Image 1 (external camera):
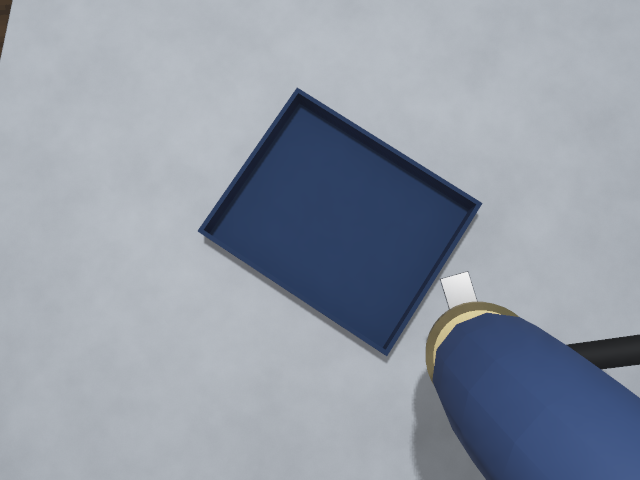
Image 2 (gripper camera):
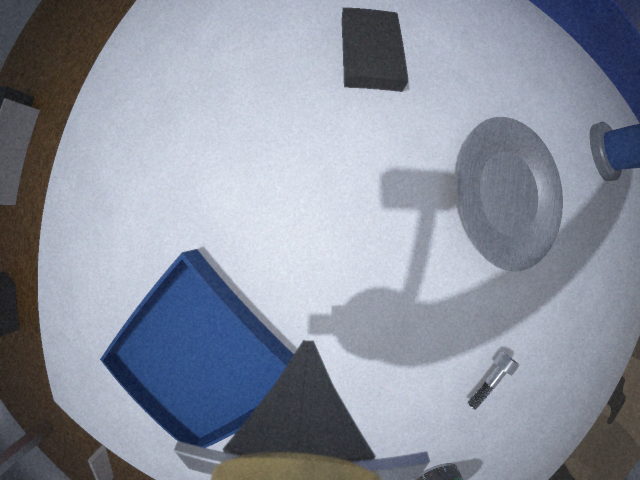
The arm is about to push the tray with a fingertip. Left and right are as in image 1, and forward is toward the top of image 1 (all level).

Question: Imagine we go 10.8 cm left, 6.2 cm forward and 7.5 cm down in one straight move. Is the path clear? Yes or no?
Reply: No
